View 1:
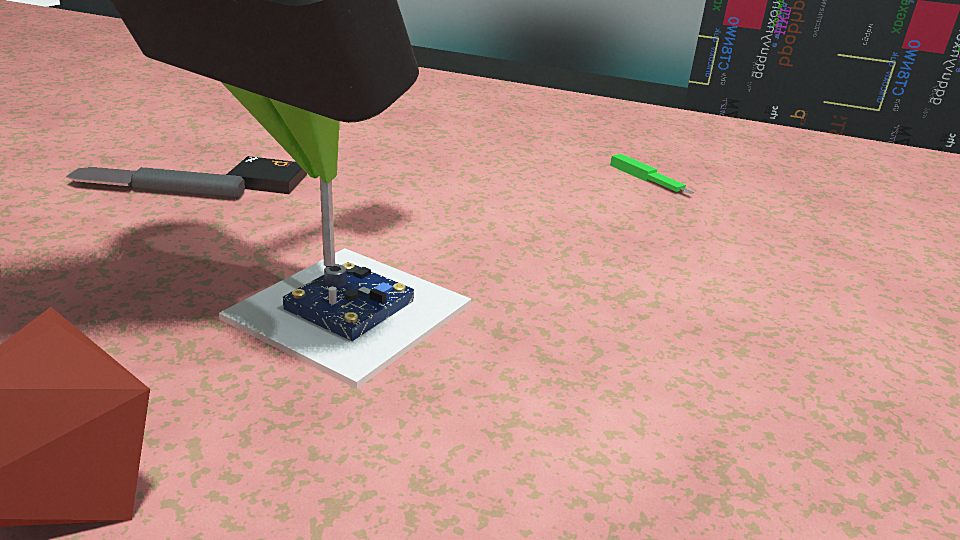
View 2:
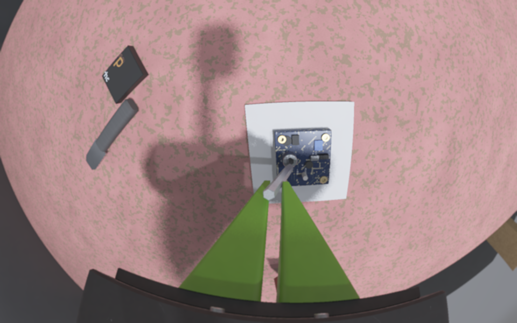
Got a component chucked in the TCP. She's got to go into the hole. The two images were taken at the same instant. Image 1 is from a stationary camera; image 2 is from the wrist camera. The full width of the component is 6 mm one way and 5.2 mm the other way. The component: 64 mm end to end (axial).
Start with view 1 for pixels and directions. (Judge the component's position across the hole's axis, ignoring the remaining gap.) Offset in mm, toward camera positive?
2.4 mm

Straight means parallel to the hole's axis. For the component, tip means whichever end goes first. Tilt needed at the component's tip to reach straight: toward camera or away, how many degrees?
Away, 18°

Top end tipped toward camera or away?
away

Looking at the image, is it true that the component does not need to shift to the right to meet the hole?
No

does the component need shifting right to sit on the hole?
yes

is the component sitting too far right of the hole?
no
